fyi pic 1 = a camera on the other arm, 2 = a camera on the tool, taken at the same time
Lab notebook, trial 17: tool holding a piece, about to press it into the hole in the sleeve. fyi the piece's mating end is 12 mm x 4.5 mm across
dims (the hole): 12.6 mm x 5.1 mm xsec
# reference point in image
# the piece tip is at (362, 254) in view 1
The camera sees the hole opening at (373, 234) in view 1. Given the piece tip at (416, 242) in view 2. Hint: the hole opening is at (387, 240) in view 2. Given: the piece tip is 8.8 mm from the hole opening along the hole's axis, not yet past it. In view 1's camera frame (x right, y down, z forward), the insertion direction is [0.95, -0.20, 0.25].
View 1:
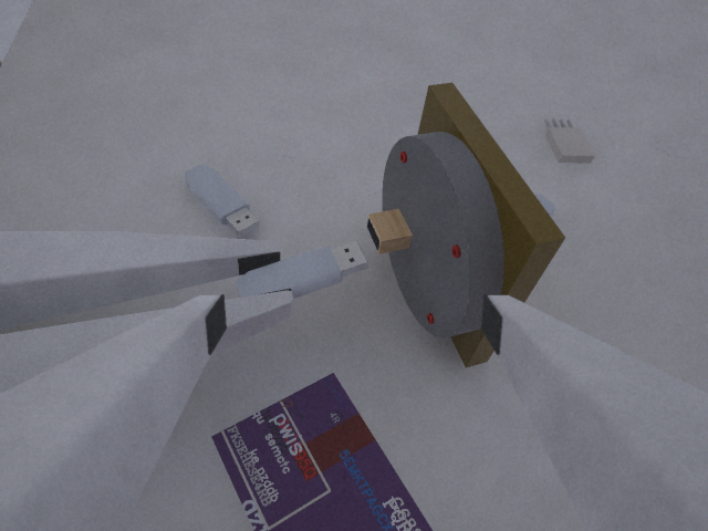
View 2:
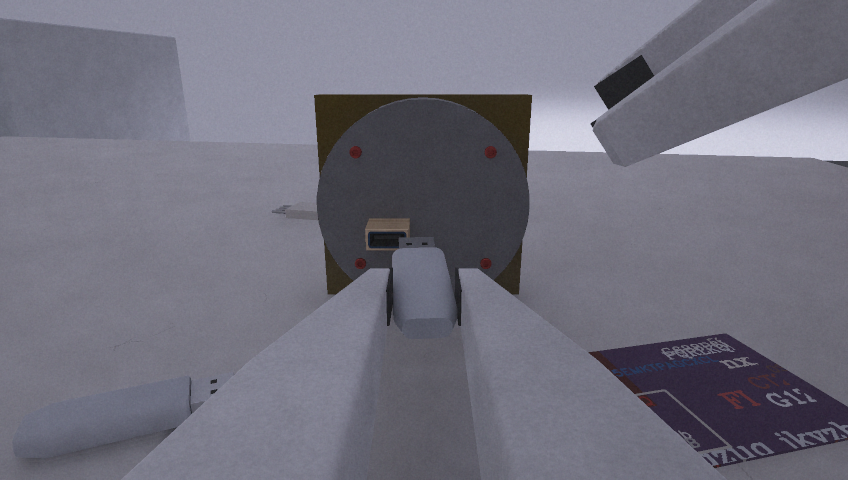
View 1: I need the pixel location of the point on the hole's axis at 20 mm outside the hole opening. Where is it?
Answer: (328, 242)

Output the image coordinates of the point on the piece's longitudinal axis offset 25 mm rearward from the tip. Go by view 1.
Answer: (304, 273)

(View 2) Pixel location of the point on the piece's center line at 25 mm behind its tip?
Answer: (420, 277)

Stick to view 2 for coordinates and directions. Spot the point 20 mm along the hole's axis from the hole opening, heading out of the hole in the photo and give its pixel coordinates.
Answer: (382, 259)

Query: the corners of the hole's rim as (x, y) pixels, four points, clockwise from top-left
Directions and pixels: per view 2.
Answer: (369, 233), (404, 233), (404, 246), (370, 246)

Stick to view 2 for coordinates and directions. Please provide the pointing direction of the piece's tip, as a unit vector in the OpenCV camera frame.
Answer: [-0.07, -0.42, 0.91]

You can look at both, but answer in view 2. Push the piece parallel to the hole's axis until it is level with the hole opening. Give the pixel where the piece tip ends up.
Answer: (416, 235)

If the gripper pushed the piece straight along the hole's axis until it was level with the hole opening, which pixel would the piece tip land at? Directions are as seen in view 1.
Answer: (382, 250)

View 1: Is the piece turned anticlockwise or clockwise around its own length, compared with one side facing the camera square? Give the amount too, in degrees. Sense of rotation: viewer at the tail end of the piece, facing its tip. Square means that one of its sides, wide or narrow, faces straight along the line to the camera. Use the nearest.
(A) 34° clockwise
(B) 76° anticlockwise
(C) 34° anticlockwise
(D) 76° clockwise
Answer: C

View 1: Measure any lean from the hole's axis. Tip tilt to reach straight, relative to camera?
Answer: 2° away from the camera.

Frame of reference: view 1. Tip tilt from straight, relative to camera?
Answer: 2° toward the camera.

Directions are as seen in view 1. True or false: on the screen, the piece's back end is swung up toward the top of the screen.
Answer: False

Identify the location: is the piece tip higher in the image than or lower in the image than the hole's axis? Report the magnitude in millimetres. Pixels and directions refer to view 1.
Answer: 7.3 mm lower

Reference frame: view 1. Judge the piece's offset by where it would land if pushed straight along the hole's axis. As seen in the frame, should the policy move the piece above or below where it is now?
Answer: Above

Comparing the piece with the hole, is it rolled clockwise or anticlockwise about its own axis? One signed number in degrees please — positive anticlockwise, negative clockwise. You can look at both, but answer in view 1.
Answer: 0

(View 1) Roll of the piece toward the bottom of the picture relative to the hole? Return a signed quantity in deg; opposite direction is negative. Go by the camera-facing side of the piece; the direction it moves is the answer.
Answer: 0

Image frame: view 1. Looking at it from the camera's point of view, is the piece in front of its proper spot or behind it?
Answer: front

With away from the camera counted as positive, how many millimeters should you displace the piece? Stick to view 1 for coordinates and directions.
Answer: 8.0 mm
